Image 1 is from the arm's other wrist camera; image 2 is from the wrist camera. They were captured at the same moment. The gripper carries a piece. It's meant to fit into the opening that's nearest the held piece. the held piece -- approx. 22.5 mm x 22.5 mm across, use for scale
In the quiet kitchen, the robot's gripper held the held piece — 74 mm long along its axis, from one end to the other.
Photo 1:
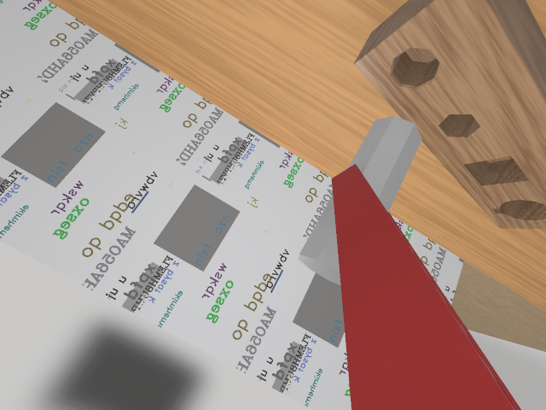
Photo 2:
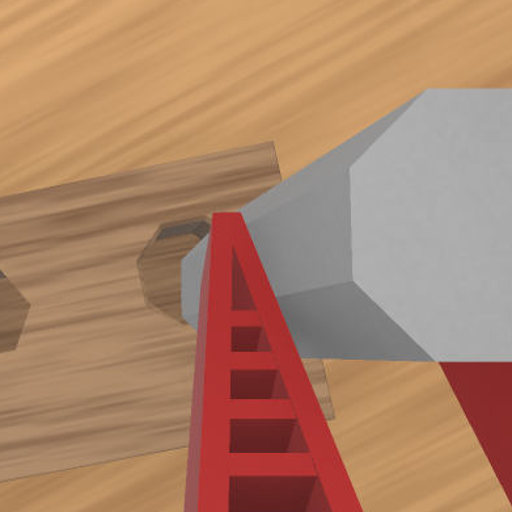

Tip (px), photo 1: (393, 136)
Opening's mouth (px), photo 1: (413, 69)
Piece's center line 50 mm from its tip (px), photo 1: (350, 220)
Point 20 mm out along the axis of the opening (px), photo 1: (402, 94)
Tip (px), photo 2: (248, 288)
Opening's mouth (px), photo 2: (193, 272)
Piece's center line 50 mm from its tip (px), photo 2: (369, 255)
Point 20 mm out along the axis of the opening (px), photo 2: (207, 263)
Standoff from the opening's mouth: 54.2 mm
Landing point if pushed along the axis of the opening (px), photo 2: (201, 305)
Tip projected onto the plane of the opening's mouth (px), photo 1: (427, 61)

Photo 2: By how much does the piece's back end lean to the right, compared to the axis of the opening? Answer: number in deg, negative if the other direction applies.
+4

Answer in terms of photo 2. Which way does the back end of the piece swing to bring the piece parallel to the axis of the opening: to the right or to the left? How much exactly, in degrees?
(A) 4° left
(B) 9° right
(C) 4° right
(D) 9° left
A

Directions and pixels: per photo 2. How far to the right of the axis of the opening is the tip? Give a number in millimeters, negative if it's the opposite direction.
+1.7

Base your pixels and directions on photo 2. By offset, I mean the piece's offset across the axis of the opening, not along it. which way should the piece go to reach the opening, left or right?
left

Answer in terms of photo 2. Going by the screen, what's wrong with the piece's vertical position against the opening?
It's low

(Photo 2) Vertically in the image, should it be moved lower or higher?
Higher

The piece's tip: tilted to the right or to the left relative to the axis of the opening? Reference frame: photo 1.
Right

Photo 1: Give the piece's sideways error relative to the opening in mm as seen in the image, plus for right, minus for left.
+4.8 mm

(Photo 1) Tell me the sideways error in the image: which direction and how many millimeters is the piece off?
Right, 4.8 mm
